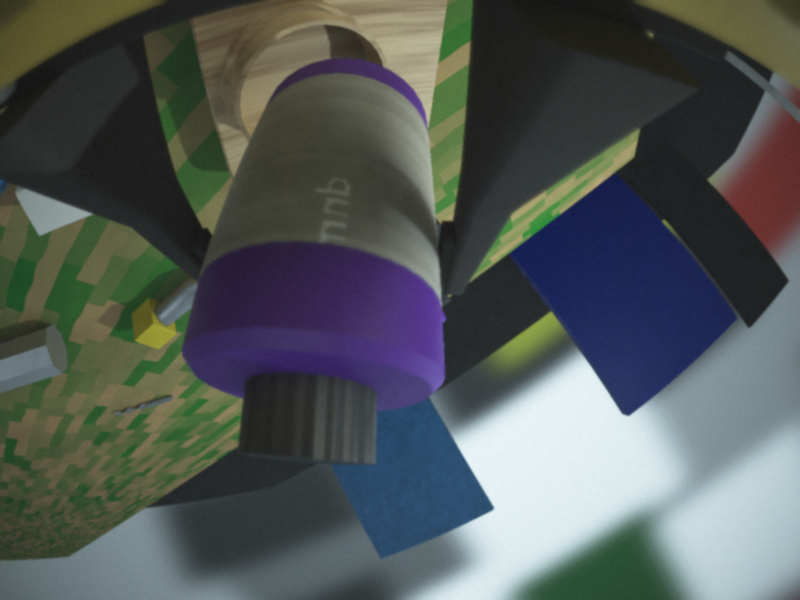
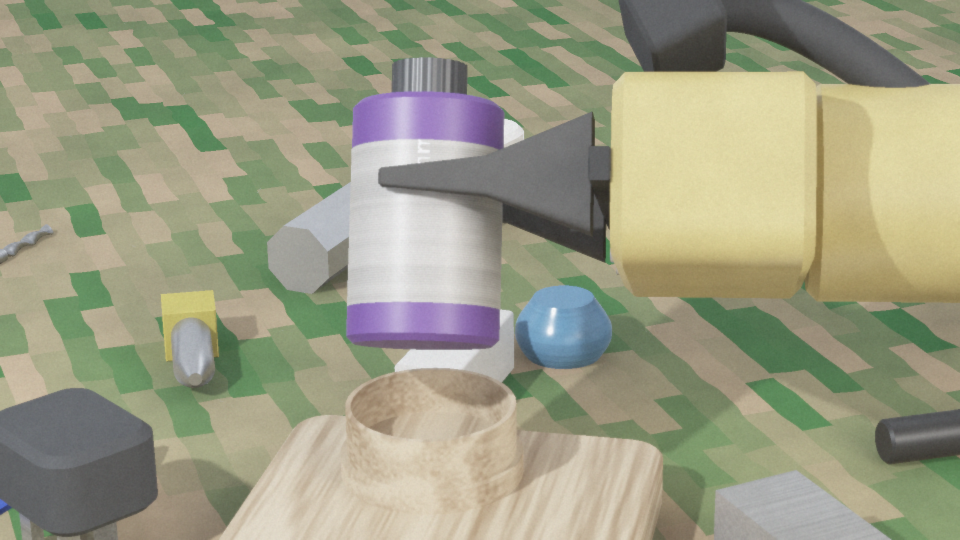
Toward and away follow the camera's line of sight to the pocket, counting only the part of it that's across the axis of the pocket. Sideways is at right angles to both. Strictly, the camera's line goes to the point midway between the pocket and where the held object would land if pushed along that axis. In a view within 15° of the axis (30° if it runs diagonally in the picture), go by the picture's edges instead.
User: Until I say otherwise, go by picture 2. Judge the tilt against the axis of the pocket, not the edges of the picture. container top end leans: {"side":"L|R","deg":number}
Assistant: {"side":"R","deg":3}
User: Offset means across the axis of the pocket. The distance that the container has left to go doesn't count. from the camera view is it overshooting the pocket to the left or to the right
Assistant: to the left
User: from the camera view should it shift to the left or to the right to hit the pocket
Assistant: to the right
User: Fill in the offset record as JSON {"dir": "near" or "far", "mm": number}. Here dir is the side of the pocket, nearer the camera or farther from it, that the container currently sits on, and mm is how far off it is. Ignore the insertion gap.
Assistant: {"dir": "near", "mm": 1.6}
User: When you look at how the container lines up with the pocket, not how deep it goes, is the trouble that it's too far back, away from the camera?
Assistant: No
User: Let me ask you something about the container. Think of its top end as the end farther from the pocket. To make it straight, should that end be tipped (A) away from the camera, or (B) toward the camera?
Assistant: B
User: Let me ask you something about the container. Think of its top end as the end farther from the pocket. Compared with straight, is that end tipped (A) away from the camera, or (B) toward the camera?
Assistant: A
